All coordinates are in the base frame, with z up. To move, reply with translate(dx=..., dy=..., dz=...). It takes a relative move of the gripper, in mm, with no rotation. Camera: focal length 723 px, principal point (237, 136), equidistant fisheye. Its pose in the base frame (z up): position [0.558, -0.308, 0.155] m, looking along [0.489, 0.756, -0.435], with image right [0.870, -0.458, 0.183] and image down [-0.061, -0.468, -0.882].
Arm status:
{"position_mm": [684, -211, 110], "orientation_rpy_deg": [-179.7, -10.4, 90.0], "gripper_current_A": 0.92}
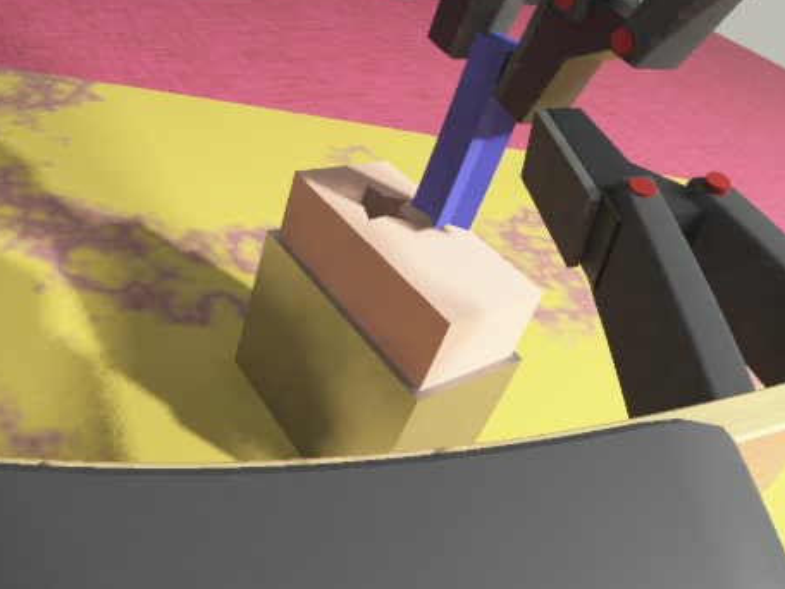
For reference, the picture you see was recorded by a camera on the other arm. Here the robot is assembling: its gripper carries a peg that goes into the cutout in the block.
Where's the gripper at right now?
[684, -211, 110]

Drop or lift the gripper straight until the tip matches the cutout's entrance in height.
translate(dx=0, dy=0, dz=-4)
